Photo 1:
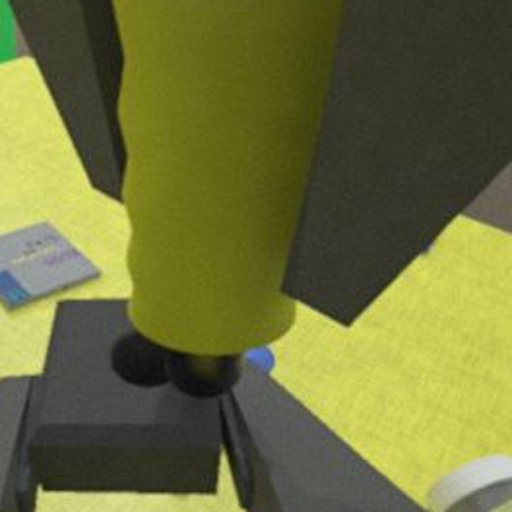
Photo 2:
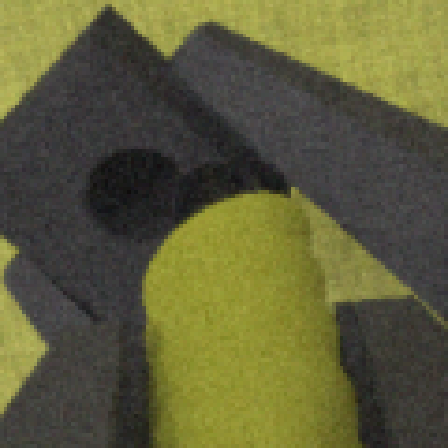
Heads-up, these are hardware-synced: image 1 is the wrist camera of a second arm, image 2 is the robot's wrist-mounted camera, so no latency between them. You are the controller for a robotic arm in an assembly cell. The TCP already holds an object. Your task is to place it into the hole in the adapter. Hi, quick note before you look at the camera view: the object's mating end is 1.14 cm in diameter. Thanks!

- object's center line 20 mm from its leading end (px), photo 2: (230, 302)

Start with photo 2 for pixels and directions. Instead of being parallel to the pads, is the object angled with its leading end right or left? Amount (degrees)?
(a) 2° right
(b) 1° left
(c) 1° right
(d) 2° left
d
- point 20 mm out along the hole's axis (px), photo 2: (113, 282)

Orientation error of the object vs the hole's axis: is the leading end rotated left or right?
left

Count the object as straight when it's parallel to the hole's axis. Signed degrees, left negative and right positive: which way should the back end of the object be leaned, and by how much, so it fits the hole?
-8°
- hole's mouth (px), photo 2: (138, 198)
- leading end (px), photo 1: (202, 367)
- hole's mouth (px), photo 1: (149, 355)
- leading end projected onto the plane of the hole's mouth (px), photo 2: (219, 189)
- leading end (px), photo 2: (217, 202)
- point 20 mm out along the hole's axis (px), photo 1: (143, 254)
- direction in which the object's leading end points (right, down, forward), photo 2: [-0.04, -0.57, 0.82]
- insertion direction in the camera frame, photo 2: [0.09, -0.50, 0.86]
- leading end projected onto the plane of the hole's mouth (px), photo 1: (201, 383)

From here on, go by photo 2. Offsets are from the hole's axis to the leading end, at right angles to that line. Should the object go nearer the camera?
No
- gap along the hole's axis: 3.6 mm

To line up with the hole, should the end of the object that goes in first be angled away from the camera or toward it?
away

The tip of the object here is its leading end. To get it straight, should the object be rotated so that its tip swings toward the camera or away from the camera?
Away from the camera

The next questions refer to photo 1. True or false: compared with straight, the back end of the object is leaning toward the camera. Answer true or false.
true
